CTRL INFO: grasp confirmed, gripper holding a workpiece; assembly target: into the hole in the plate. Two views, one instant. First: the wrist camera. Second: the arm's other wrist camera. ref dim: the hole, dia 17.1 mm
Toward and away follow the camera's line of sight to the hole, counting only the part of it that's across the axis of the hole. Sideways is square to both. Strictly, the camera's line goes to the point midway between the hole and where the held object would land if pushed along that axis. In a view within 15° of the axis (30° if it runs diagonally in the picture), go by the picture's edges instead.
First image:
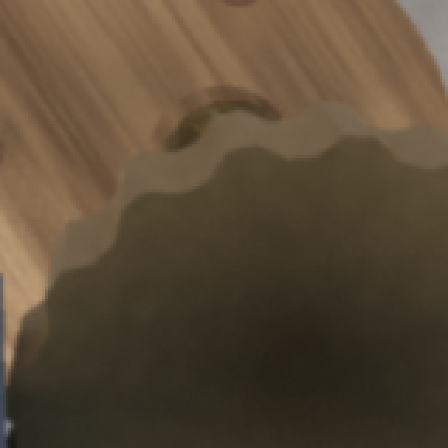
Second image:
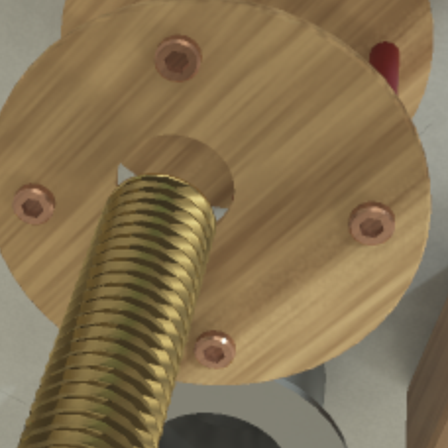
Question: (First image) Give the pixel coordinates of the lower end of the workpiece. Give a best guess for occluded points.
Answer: (231, 169)
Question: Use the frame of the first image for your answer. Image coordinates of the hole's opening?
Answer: (222, 160)
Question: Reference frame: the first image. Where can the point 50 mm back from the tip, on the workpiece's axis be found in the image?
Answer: (273, 290)
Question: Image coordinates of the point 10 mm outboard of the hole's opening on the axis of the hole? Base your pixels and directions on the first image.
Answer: (234, 182)
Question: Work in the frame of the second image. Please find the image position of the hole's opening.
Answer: (174, 187)
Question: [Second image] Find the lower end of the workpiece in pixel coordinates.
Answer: (160, 216)
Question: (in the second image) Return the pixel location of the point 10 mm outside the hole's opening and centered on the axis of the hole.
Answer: (163, 224)
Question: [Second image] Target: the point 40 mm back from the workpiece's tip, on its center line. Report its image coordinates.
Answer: (98, 413)
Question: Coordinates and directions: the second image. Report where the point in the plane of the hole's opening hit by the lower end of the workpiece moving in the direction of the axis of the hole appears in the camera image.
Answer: (168, 189)
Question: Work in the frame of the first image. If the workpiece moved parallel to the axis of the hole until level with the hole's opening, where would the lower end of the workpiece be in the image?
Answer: (221, 153)
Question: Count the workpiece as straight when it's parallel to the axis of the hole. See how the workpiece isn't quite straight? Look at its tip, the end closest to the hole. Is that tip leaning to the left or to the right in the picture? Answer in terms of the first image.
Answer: Right
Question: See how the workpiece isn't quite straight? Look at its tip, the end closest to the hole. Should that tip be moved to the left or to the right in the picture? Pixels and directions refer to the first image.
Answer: Left
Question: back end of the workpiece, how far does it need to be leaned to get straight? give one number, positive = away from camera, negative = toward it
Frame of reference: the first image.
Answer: +5°
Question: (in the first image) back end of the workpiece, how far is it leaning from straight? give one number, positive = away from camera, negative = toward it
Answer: -5°
